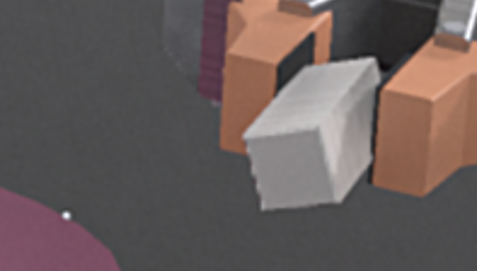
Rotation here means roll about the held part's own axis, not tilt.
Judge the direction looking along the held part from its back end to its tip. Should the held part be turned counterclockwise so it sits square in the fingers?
Yes
